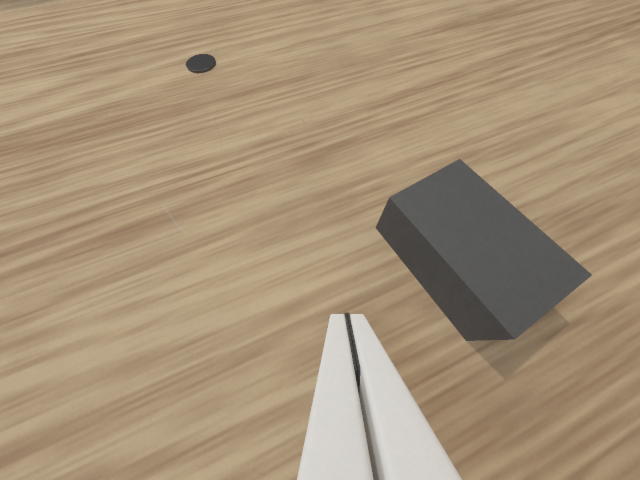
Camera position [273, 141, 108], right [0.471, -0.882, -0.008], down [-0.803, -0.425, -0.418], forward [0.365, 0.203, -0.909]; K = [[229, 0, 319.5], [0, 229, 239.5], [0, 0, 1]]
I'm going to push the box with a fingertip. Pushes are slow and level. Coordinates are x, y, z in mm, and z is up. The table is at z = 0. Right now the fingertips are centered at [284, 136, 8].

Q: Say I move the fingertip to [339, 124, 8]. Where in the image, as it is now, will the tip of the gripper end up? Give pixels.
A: [416, 233]

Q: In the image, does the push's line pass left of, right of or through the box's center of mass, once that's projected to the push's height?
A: Left of it

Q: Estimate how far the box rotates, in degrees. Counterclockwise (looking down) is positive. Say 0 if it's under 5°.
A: -24
